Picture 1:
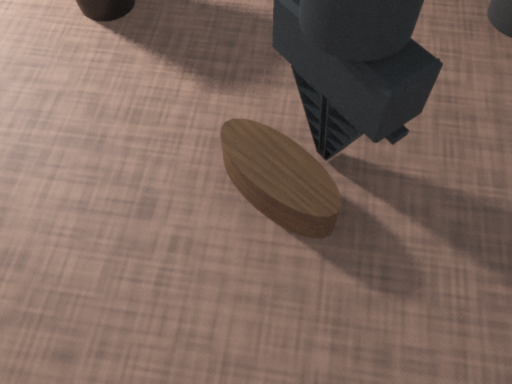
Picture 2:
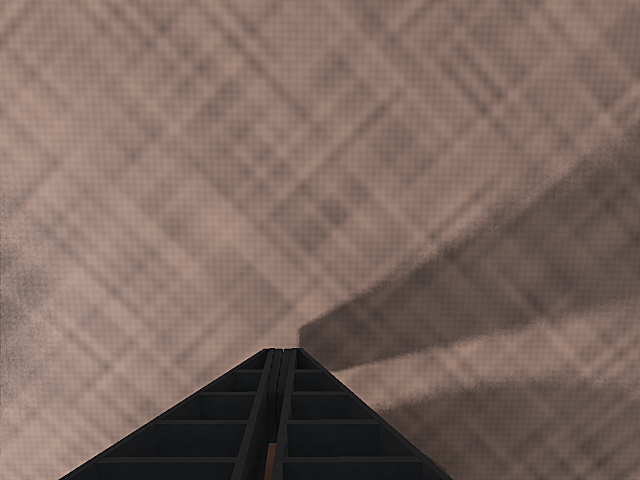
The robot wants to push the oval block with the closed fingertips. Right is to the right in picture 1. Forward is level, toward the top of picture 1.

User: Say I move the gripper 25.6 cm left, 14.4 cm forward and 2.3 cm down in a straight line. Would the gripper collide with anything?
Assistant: Yes.
